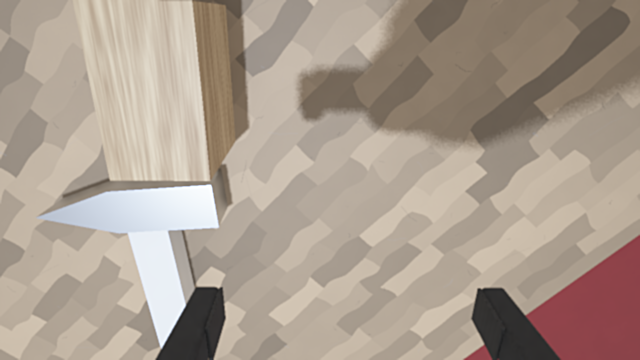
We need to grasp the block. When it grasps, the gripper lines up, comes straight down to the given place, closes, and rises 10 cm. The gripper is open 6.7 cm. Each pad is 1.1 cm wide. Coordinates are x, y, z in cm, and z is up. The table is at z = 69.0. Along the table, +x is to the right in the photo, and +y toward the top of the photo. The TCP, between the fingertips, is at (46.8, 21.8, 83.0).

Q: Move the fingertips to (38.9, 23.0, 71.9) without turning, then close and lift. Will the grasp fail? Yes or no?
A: No

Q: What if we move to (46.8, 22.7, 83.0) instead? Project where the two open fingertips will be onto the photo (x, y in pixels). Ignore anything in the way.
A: (220, 273) and (478, 274)

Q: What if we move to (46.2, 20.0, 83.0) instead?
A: (208, 354) and (442, 354)

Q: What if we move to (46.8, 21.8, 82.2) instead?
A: (230, 283) and (463, 284)

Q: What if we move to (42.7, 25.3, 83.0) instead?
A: (35, 184) and (324, 186)

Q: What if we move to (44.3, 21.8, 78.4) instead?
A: (185, 220) and (363, 221)

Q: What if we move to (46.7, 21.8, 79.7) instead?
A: (242, 238) and (436, 239)

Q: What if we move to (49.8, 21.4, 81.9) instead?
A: (334, 288) and (557, 289)
